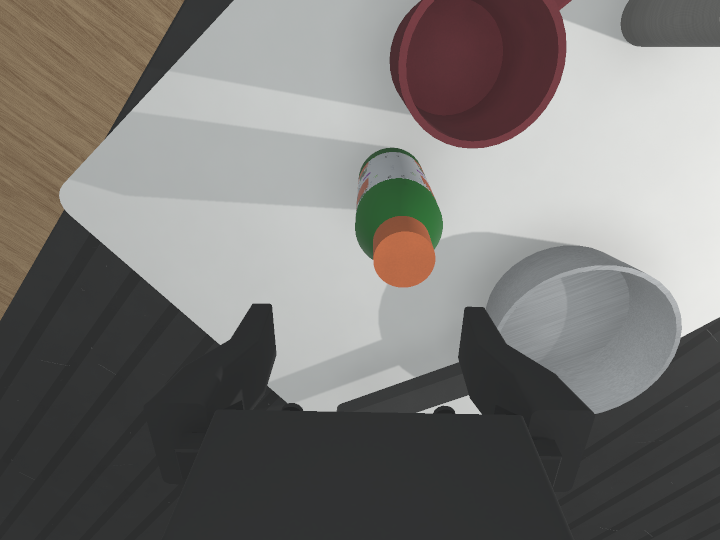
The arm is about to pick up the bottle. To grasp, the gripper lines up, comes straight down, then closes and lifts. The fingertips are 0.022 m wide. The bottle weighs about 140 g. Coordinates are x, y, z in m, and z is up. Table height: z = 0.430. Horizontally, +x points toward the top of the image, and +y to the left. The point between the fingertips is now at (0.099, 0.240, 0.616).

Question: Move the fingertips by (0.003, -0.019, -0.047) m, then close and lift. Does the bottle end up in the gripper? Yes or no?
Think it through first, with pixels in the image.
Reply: Open fingertips: (336, 265) and (485, 267)
Their height above the table: 0.139 m
Way in: clear.
Between the pads: nothing. They close 0.004 m short of it.
Answer: No
